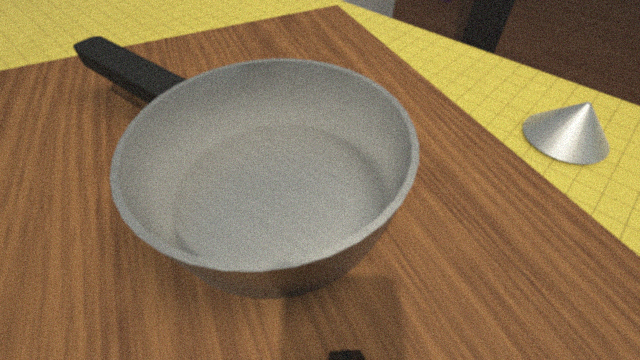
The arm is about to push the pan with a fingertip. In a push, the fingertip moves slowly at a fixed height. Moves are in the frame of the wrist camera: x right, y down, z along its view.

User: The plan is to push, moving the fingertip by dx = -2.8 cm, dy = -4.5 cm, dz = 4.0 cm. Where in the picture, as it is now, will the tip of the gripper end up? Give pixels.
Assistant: (285, 229)

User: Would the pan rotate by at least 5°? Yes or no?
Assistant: No

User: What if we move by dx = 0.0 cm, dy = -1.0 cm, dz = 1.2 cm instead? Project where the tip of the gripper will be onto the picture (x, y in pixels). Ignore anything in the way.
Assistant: (342, 317)

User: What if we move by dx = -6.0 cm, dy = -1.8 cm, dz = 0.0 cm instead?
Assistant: (197, 309)

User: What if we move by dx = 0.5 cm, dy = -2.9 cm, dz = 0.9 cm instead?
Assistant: (353, 277)

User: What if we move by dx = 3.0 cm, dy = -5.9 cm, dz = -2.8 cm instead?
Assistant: (445, 216)
